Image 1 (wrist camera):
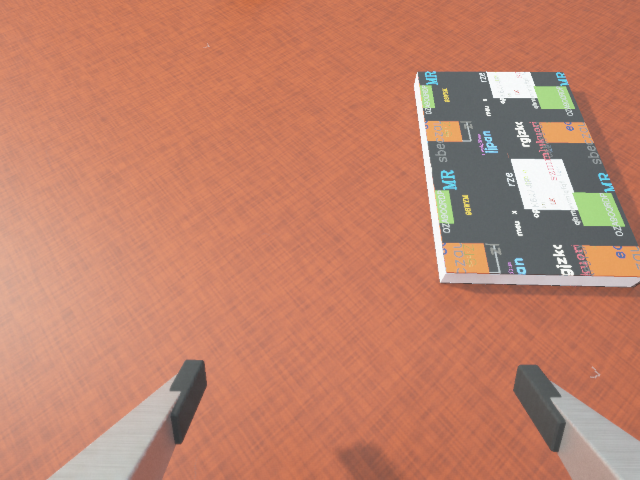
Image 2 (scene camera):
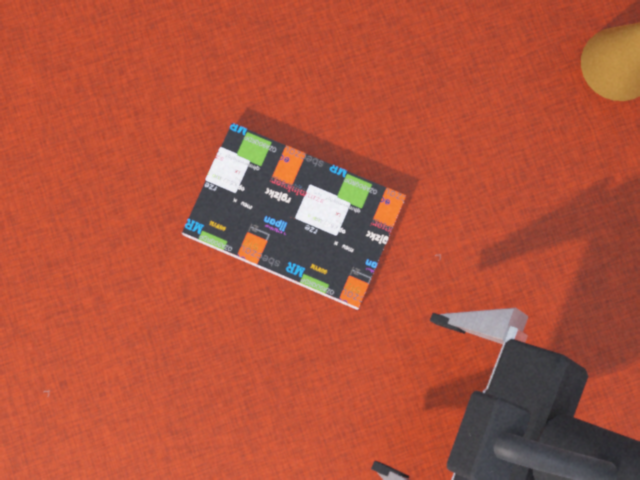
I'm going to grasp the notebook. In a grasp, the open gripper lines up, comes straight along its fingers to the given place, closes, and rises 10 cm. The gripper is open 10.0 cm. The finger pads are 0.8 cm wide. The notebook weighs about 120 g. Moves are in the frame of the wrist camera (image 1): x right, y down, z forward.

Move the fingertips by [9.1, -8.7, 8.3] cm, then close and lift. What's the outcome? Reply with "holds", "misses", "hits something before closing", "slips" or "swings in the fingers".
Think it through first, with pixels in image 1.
Open fingertips: [420, 158] and [609, 159]
Their height above the table: 1.1 cm
Way in: clear.
The fingers overlap it by 0.7 cm from their tips.
Width at the pads: 8.8 cm
Once gripped, the pads press on it head-on.
Weight: about 120 g
Center of mass: [509, 163]
The pads can hold that.
Answer: holds

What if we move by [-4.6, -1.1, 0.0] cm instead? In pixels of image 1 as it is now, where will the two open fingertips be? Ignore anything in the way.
[65, 339] and [371, 343]

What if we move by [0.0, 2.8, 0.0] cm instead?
[206, 459] and [514, 466]

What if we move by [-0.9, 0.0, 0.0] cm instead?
[179, 372] and [487, 377]
